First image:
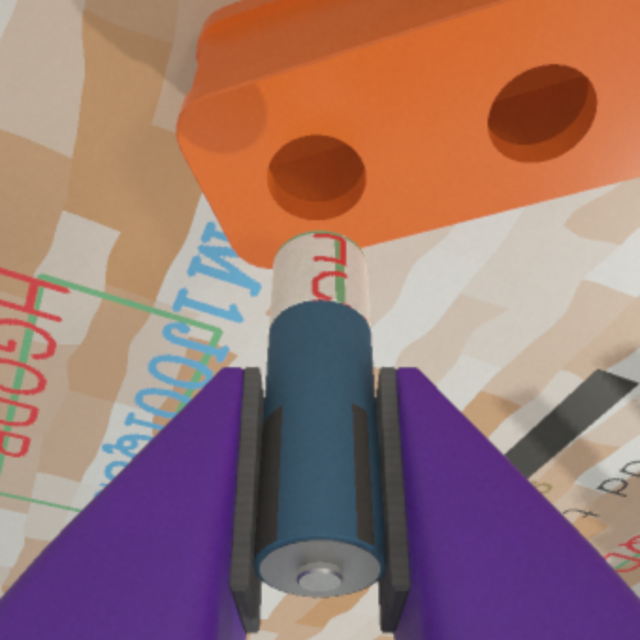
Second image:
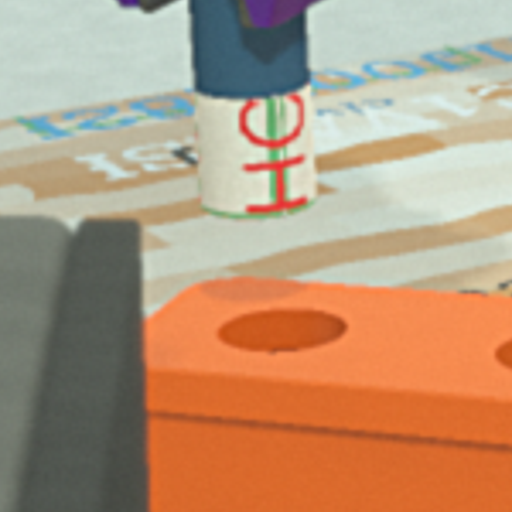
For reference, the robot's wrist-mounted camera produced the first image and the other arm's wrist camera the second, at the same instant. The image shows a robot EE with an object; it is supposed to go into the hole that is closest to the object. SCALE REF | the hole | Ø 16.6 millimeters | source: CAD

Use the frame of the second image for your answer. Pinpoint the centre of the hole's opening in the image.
(282, 329)
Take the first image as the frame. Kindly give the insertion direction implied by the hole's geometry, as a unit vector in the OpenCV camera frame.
[0.00, -0.73, 0.68]
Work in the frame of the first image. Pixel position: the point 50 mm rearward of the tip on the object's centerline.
(320, 570)
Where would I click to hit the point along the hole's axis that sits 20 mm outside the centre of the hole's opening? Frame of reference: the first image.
(316, 257)
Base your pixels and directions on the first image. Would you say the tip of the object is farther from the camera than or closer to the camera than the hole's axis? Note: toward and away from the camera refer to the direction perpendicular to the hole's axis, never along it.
Farther
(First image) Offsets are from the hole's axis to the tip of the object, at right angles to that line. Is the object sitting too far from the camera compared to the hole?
Yes
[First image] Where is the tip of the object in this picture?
(320, 266)
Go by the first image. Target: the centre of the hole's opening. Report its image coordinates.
(316, 179)
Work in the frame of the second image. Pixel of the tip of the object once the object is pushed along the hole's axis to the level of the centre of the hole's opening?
(265, 339)
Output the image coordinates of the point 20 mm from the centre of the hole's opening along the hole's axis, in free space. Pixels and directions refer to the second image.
(274, 176)
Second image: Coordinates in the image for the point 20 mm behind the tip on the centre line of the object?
(249, 46)
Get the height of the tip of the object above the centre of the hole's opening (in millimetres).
18 mm
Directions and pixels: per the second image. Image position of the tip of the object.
(258, 204)
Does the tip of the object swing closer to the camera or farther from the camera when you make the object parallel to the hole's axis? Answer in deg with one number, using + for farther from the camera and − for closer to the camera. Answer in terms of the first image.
0.2
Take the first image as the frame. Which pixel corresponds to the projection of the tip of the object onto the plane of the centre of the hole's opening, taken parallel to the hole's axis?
(320, 199)
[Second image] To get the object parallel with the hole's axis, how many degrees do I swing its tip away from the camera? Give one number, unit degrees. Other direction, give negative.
-0.1
